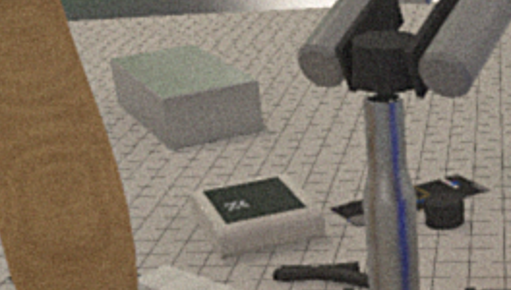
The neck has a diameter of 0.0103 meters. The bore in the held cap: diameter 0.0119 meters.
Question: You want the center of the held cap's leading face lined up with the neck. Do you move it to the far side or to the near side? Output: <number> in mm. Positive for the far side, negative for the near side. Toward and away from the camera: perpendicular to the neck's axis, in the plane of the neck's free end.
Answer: -2
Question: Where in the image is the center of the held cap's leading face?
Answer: (386, 83)
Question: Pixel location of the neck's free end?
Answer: (383, 97)
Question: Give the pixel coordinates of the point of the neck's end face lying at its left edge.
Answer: (362, 99)
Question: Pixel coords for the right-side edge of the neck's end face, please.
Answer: (403, 96)
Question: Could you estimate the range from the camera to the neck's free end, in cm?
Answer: 25.8 cm
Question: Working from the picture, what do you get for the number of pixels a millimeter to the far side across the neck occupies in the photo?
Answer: 1.1
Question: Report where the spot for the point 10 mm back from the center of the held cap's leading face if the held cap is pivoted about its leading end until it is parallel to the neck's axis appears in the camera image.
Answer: (384, 43)
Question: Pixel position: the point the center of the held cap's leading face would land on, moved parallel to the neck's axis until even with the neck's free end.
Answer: (387, 95)
